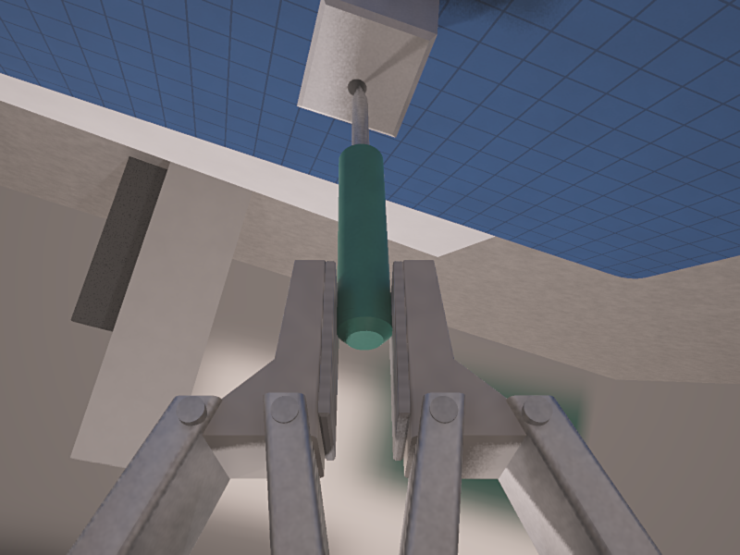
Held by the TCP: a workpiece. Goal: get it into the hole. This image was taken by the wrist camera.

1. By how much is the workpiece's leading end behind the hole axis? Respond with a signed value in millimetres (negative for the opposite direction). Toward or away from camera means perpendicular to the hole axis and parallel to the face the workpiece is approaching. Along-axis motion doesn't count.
-0.8
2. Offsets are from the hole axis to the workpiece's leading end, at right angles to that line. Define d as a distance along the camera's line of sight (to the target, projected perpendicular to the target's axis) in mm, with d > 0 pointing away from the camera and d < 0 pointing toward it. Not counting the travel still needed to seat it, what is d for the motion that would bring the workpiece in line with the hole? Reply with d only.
0.8
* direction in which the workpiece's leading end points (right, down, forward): [-0.02, -0.80, 0.60]
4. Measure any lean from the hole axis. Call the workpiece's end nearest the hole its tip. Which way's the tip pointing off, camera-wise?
Toward the camera.
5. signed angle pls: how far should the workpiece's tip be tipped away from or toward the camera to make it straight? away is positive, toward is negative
+2°
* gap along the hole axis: 0.2 mm
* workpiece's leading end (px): (359, 86)
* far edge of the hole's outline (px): (355, 96)
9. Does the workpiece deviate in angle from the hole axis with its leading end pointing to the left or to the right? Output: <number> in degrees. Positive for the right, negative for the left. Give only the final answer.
-8
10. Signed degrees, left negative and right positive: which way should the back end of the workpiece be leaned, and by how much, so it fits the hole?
-8°
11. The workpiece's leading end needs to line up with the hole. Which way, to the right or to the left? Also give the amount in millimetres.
0.5 mm left
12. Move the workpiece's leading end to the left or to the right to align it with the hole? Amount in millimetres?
0.5 mm left
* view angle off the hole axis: 31°
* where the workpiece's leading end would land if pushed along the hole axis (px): (359, 86)
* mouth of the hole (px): (357, 88)
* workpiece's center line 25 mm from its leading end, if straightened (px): (348, 136)
